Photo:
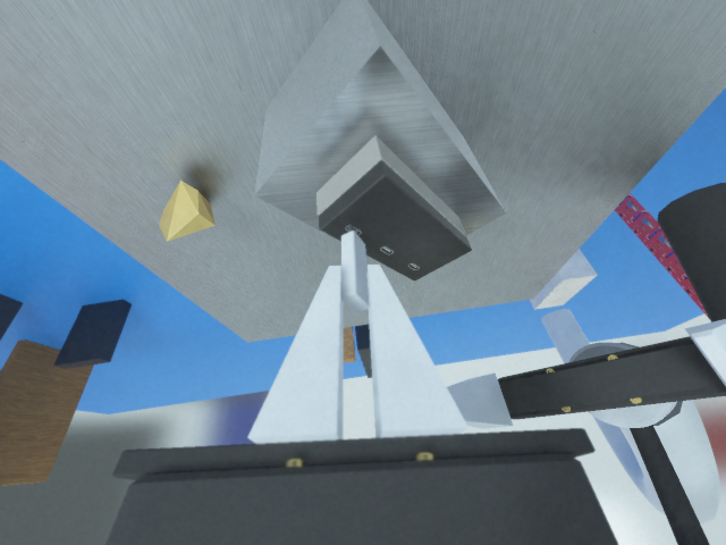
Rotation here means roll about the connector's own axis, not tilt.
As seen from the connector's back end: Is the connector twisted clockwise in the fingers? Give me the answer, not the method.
no
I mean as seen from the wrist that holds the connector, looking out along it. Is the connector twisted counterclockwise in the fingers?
yes
